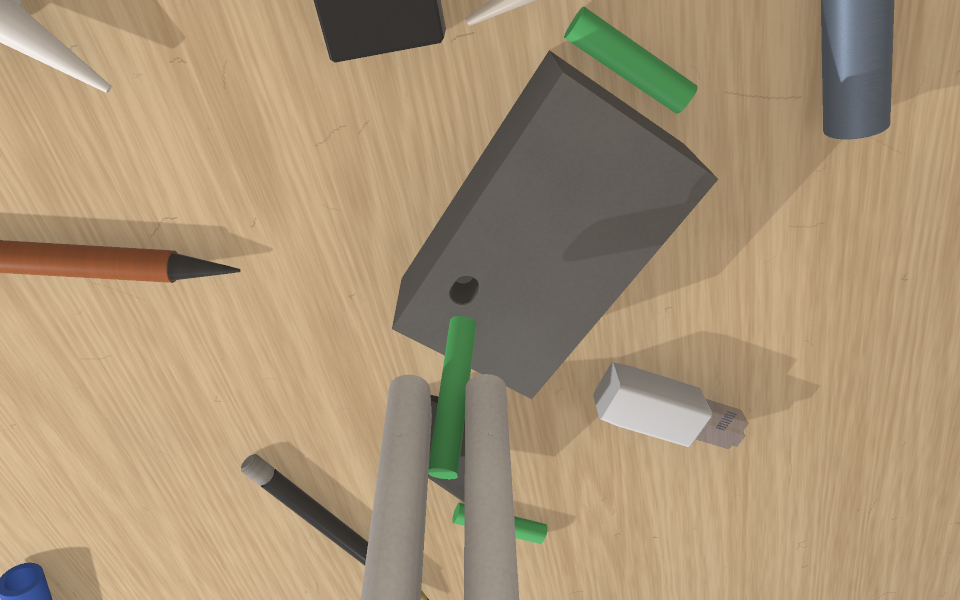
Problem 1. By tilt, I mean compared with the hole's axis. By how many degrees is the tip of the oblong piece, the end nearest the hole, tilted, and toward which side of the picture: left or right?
6.1° to the right
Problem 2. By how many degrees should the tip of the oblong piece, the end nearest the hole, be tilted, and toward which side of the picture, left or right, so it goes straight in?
6.1° to the left
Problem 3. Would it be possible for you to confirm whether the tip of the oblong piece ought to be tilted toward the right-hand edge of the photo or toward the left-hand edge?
It ought to be tilted toward the left-hand edge.
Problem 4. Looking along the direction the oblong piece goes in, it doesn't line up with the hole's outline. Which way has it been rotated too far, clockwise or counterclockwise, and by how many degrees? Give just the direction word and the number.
counterclockwise 32.2
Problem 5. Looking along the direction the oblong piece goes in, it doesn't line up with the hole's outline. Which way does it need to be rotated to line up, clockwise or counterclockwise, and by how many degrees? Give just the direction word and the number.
clockwise 32.2
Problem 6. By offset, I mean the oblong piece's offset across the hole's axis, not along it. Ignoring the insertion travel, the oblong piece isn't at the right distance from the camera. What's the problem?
It's too far from the camera.
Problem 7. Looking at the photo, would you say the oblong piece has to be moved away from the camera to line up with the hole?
No
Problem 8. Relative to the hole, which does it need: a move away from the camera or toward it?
toward
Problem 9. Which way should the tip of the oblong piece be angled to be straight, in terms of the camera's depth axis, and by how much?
Away from the camera, 30.6°
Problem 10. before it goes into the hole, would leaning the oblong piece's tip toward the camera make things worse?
yes
